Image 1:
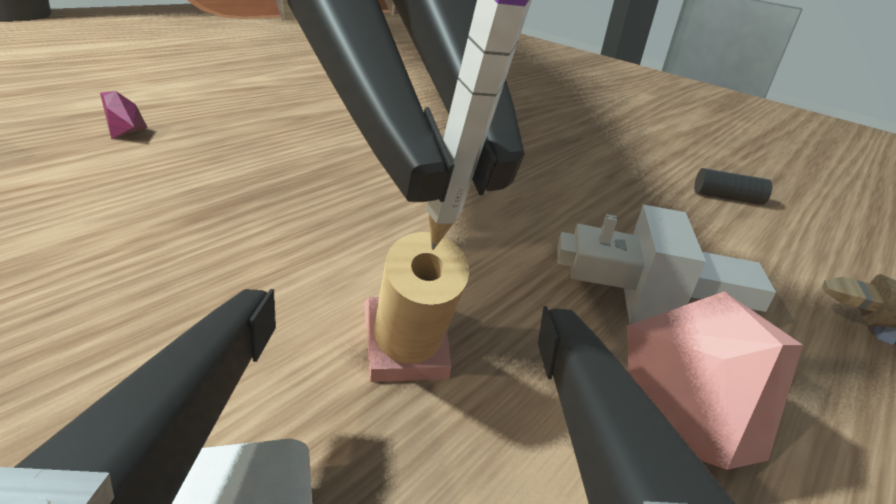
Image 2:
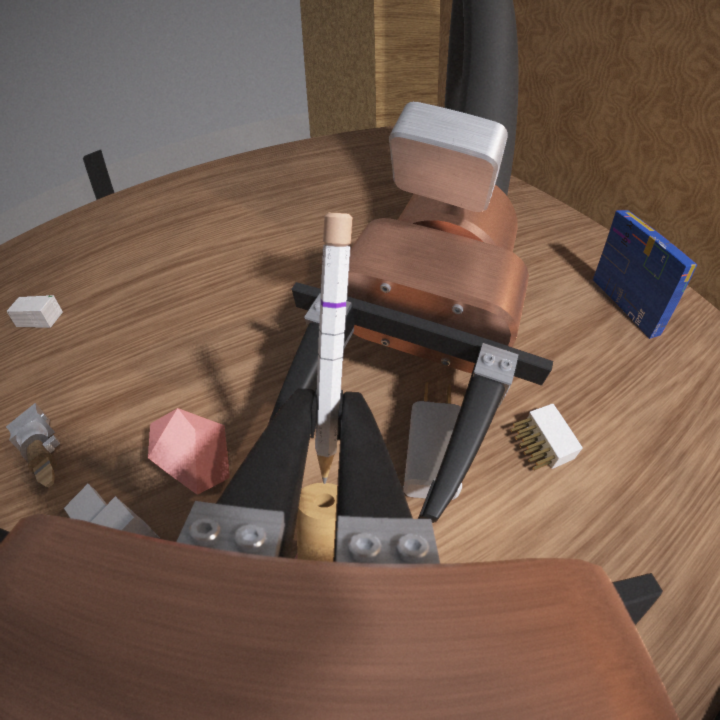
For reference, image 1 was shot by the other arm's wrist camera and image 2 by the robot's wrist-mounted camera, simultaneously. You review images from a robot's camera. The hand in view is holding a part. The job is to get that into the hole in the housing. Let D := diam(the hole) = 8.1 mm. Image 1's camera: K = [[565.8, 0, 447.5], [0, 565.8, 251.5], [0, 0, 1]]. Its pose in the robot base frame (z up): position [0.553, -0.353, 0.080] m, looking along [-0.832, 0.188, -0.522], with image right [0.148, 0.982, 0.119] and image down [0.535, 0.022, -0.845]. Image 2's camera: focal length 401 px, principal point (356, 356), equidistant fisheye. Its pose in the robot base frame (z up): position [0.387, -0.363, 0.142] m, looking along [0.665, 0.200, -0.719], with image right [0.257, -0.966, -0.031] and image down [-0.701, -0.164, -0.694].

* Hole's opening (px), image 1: (427, 266)
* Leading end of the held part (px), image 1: (433, 248)
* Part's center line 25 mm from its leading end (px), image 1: (453, 178)
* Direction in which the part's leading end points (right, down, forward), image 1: [-0.18, 0.54, 0.82]
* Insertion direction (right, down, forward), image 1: [-0.18, 0.54, 0.82]
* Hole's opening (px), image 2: (323, 500)
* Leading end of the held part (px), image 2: (324, 483)
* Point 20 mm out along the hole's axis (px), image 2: (325, 457)
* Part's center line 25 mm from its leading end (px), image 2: (326, 424)
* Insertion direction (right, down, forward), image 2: [-0.07, 0.93, 0.37]
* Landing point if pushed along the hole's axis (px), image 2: (323, 500)
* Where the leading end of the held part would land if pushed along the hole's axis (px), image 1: (427, 266)
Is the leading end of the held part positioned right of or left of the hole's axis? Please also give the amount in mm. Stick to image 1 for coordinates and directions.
0.0 mm
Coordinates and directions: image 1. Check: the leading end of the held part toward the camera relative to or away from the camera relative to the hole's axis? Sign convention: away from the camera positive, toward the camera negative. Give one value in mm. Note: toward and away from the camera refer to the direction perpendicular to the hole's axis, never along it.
0.0
